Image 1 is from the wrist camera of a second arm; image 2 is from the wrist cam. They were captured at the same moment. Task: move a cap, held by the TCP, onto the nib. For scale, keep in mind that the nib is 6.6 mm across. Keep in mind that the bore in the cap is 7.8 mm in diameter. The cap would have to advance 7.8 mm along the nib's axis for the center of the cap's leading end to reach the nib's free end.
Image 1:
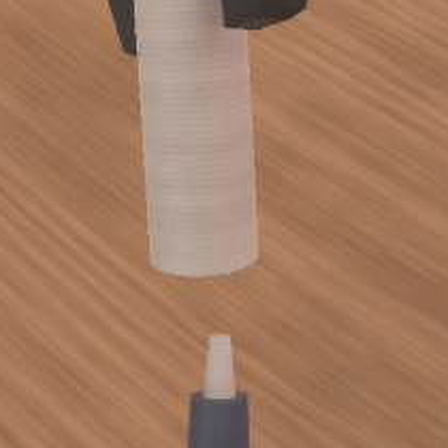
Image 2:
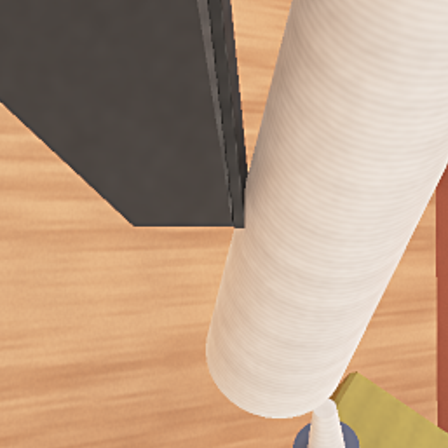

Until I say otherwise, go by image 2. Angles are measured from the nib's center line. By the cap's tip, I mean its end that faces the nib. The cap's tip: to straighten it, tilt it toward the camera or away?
Toward, by 11°.
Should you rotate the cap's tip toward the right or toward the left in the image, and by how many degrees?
Toward the right, 11°
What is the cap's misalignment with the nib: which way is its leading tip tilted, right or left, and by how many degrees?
Left, 11 degrees
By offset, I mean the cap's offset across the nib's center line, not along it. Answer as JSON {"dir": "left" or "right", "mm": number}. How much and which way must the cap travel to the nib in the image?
{"dir": "right", "mm": 3.8}
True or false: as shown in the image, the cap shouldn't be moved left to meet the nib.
True
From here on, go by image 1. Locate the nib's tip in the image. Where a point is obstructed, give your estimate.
(220,335)
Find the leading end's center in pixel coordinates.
(204,259)
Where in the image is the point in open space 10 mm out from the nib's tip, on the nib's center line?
(220,241)
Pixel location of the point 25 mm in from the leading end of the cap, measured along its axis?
(191,29)
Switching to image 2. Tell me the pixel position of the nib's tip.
(324,408)
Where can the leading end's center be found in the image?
(275,353)
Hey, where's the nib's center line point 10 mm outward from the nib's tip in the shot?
(322,340)
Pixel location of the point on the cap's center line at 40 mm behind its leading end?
(384,56)
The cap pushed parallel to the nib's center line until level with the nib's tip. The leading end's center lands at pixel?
(280,405)
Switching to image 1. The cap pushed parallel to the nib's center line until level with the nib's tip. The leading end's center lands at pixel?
(204,330)
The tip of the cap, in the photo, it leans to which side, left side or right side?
right
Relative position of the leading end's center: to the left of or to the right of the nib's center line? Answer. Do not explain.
left
